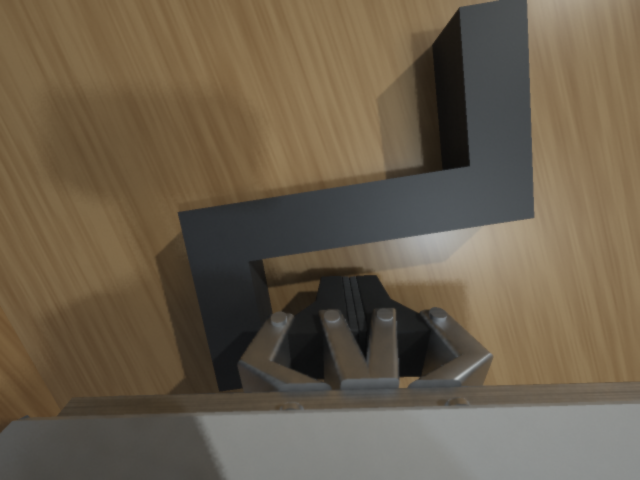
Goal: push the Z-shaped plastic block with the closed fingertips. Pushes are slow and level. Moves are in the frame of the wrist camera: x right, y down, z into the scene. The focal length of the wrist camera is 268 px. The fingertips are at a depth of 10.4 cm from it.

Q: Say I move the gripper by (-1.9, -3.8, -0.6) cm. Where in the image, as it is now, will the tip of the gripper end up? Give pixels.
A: (296, 196)

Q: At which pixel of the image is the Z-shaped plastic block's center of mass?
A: (352, 213)

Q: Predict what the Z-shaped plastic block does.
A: It slides, and turns clockwise by about 15° (seen from above).
